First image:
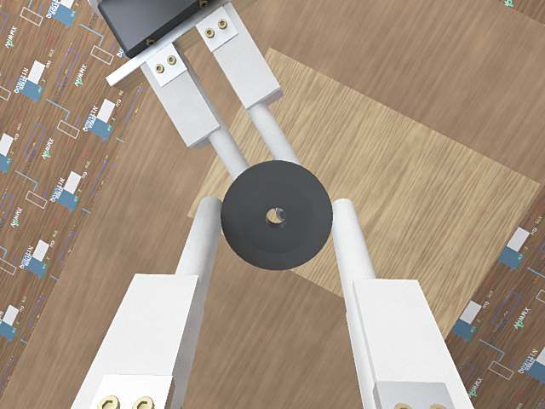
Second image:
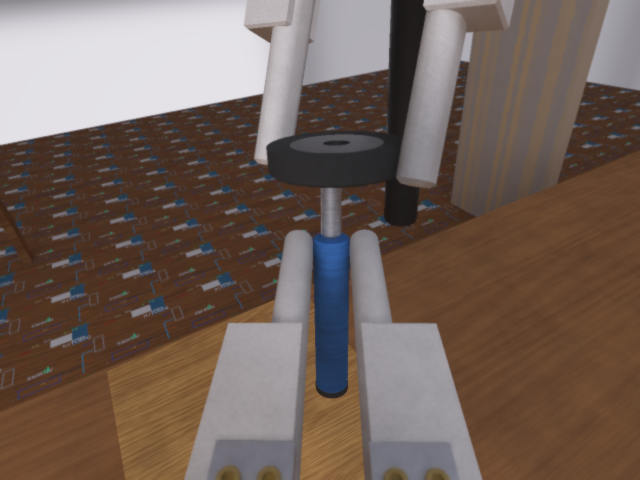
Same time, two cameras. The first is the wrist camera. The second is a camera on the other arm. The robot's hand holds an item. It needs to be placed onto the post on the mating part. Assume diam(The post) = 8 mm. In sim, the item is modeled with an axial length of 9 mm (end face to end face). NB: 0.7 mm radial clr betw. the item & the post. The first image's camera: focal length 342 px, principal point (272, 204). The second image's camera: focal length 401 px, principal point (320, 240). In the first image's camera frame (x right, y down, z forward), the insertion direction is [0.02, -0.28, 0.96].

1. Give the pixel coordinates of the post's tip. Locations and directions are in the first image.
(284, 214)
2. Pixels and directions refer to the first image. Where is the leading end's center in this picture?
(276, 213)
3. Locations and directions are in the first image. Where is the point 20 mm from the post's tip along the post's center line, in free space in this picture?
(284, 229)
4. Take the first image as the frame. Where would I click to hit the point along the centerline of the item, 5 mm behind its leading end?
(276, 216)
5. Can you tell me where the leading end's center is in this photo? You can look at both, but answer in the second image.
(337, 168)
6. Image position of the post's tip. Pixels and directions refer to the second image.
(331, 173)
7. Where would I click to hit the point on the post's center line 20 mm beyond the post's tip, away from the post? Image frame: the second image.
(330, 117)
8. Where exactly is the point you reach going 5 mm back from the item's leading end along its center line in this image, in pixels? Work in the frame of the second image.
(336, 154)
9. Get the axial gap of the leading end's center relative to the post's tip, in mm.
3
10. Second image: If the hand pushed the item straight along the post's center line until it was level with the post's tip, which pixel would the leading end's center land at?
(337, 175)
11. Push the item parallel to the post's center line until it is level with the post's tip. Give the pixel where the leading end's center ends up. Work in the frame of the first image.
(276, 211)
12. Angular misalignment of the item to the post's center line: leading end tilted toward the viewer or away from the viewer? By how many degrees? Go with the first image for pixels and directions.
3° away
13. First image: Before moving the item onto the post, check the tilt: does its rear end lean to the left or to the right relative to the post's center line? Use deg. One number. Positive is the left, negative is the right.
0
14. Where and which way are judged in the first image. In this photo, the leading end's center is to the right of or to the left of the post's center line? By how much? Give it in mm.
3 mm left
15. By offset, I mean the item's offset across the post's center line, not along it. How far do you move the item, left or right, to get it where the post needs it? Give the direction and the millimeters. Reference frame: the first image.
3 mm right
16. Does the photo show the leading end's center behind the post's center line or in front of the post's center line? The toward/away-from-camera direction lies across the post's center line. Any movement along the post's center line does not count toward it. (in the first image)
In front
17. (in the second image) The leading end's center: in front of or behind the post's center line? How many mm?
3 mm in front
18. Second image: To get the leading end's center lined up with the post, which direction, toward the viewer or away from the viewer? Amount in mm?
3 mm away
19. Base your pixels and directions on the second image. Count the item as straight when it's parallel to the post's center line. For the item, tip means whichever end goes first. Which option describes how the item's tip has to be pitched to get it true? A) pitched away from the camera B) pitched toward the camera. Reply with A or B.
B
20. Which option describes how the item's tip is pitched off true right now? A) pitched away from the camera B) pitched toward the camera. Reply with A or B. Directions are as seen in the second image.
A
